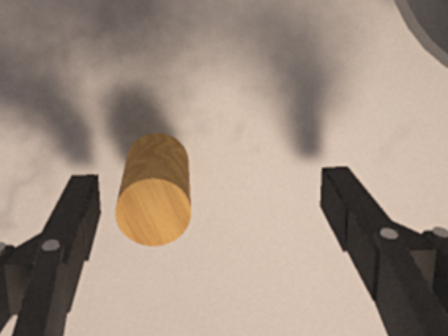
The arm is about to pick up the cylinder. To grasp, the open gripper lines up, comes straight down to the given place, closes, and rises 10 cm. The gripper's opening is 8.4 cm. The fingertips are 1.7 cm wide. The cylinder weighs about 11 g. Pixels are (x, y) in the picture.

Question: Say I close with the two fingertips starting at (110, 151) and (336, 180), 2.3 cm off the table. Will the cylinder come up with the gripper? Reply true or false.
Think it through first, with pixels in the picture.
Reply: Way in: clear.
The fingers overlap it by 1.2 cm from their tips.
They only catch its edge, so the first finger pushes it aside.
Answer: false
